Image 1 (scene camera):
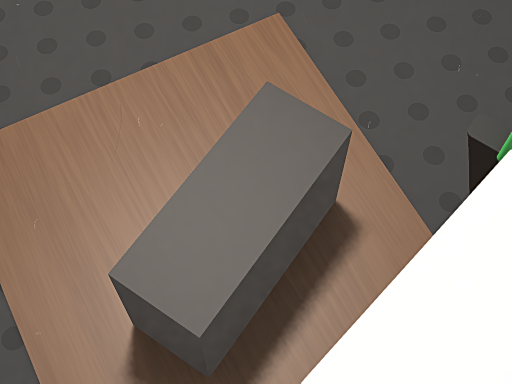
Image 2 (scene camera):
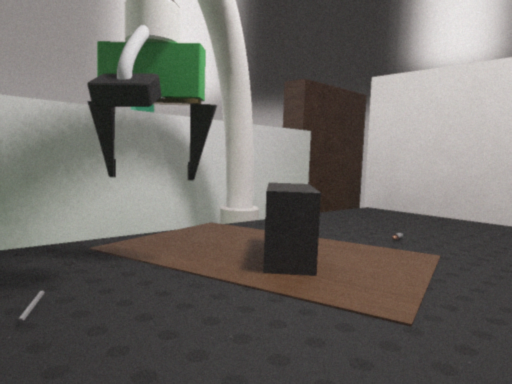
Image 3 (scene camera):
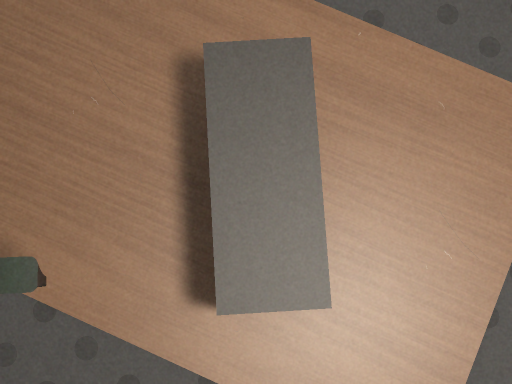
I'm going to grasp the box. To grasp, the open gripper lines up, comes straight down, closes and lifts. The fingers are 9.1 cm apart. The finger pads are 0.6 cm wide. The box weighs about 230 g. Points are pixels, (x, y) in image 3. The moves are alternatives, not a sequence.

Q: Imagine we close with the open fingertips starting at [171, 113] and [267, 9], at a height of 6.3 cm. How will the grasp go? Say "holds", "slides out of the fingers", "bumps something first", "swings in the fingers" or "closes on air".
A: slides out of the fingers

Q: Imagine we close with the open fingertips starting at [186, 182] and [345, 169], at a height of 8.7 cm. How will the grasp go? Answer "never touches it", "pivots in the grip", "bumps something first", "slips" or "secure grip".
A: secure grip

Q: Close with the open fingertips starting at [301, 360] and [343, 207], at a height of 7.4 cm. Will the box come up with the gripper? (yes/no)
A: no

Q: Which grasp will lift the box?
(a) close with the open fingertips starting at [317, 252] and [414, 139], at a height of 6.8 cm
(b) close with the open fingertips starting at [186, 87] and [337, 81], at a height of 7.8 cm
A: (b)

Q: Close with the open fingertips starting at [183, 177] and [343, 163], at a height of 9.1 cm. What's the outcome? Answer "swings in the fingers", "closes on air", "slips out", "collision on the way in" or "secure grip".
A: secure grip

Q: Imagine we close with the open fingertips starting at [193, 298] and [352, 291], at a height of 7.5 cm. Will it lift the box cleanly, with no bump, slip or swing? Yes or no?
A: Yes

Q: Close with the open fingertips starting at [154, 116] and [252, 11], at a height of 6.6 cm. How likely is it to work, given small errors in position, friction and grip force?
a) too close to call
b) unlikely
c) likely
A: b

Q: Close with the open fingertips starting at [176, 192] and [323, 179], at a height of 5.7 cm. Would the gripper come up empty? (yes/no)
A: no

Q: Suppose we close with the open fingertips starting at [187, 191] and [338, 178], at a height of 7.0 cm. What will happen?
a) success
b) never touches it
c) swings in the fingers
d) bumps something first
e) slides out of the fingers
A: a
